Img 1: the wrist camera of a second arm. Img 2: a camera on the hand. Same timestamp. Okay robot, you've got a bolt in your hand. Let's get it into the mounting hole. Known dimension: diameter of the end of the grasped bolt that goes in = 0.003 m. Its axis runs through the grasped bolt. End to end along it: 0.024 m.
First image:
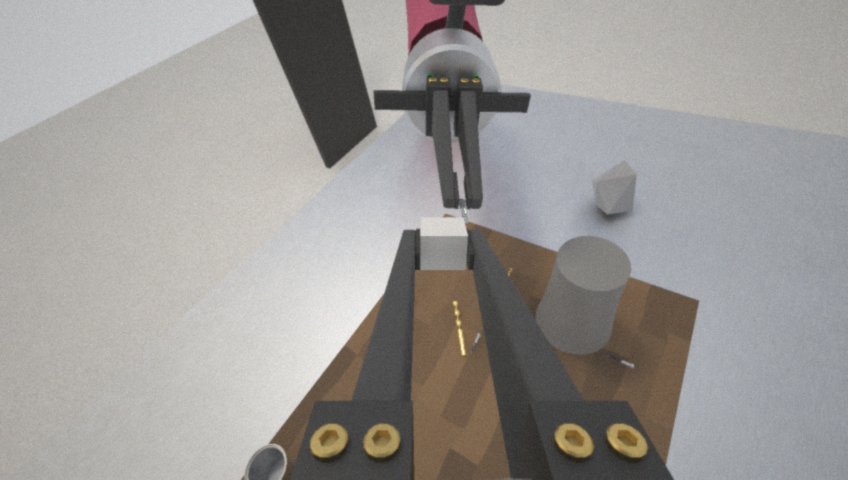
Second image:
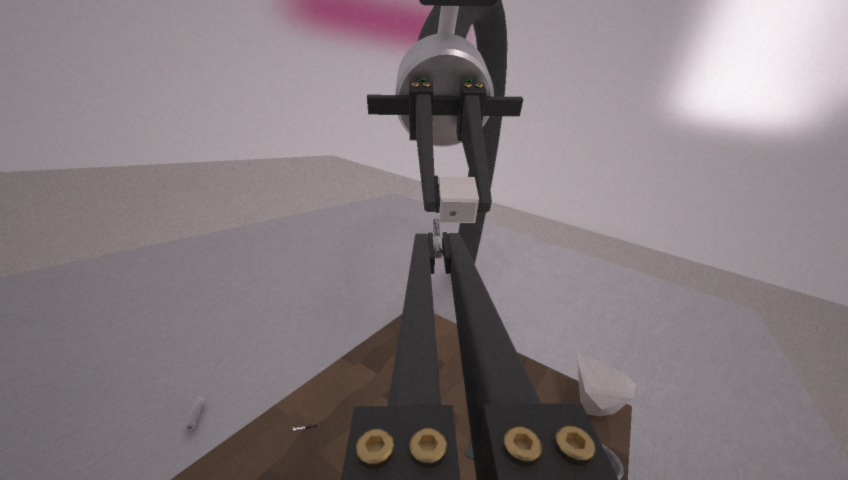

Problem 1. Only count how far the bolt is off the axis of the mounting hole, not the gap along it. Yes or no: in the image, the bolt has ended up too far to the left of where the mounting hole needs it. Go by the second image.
Yes
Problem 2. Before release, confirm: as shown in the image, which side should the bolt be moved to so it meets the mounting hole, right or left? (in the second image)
Right
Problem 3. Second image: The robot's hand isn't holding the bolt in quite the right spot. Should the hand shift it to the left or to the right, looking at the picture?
It should shift it to the right.
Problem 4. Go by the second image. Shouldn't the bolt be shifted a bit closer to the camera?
No
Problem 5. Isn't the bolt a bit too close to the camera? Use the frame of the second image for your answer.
Yes
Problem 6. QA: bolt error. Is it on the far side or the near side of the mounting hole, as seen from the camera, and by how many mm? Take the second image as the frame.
Near side, 5 mm
